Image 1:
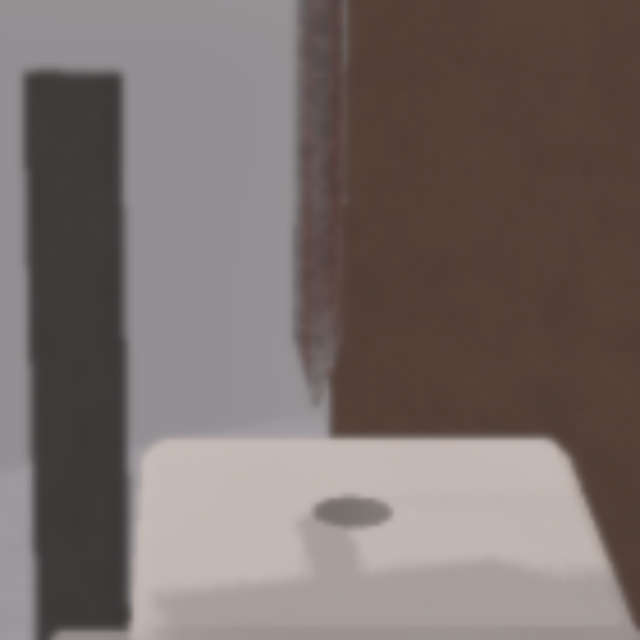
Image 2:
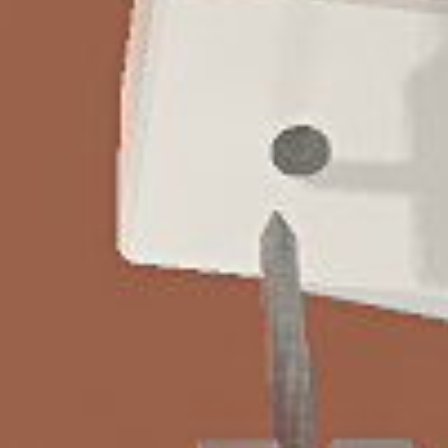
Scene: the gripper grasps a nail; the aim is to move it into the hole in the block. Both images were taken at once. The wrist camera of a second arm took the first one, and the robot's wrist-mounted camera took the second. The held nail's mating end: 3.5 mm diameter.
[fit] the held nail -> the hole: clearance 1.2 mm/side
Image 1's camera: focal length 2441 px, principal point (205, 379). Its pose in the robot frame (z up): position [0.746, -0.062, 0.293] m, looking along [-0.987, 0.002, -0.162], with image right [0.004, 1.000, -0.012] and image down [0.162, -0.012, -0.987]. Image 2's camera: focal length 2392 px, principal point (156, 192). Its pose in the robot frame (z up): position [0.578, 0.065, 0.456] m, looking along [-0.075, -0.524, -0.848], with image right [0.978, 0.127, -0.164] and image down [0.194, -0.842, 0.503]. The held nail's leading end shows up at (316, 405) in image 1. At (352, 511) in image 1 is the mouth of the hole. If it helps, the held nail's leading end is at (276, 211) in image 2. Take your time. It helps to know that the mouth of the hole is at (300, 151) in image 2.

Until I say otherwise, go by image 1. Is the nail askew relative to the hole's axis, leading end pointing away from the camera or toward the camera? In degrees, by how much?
1° toward
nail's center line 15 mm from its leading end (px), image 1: (318, 204)
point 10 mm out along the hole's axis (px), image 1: (355, 381)
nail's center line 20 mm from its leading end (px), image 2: (284, 331)
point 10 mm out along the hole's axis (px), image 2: (306, 205)
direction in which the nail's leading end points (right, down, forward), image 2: [0.00, -0.52, 0.85]
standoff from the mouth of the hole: 7 mm
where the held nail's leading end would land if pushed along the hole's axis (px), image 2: (272, 172)
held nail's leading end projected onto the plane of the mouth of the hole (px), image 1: (314, 499)
